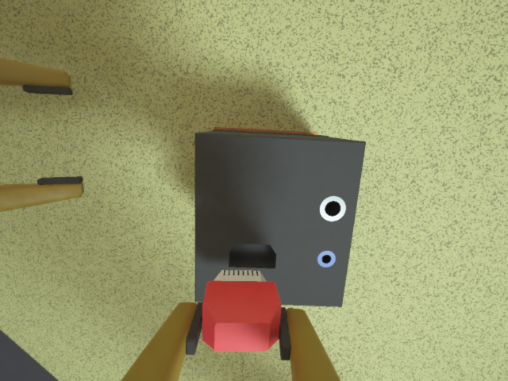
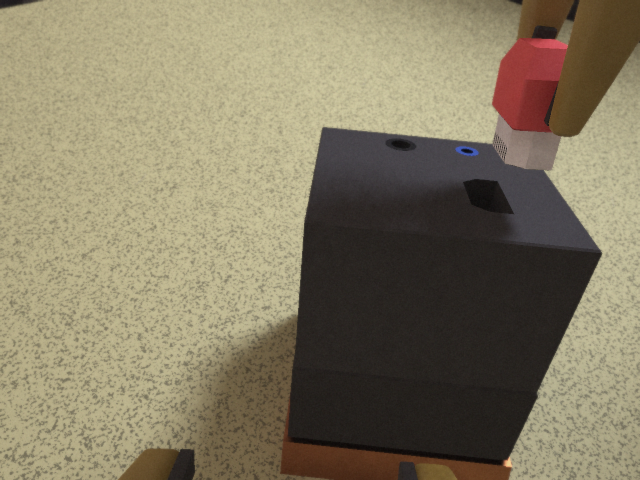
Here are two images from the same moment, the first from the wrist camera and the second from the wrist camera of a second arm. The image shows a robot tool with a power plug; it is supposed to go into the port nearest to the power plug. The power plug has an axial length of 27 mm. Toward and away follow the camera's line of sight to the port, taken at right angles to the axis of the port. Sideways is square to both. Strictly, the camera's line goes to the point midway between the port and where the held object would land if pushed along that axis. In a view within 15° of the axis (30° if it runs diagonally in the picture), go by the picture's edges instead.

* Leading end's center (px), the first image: (240, 283)
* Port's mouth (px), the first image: (252, 256)
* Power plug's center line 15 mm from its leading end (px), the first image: (241, 308)
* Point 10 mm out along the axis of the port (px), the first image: (252, 268)
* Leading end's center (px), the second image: (518, 155)
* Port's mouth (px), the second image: (486, 194)
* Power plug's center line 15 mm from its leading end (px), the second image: (533, 96)
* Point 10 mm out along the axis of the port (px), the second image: (495, 162)
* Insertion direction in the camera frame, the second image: [-0.08, 0.83, 0.55]
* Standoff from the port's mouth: 14.3 mm
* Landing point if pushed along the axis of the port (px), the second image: (503, 203)
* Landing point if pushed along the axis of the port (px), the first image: (241, 263)
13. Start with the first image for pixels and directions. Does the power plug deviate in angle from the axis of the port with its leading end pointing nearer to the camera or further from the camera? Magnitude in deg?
2 deg further
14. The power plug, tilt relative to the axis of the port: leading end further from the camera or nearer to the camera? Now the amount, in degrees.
2 deg further
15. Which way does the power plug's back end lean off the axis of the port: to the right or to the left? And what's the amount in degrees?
3 deg right
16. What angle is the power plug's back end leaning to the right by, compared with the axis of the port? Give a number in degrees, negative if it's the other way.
3
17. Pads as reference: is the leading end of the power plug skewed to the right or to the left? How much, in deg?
5 deg left
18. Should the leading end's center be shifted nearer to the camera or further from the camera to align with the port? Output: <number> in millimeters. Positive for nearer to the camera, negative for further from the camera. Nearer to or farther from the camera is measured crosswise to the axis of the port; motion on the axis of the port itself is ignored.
3.5
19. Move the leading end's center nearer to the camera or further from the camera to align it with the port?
Nearer
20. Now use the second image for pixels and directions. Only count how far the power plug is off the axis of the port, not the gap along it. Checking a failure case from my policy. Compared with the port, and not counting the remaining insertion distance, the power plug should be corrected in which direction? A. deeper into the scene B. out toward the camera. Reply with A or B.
A
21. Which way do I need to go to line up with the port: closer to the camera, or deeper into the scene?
Deeper into the scene.
